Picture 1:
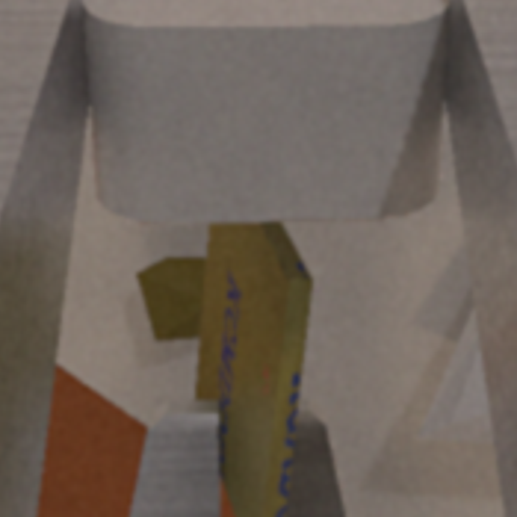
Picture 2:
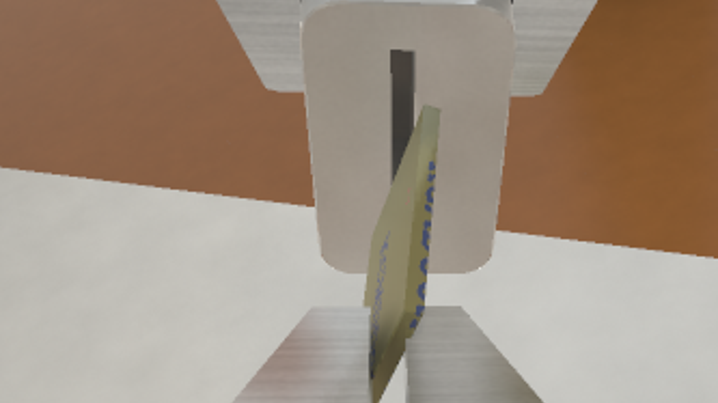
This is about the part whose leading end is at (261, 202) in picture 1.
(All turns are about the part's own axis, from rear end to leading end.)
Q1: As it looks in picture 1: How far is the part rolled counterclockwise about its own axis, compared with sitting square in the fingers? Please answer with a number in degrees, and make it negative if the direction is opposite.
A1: 16
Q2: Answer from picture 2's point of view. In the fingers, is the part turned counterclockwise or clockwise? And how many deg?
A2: clockwise, 16°
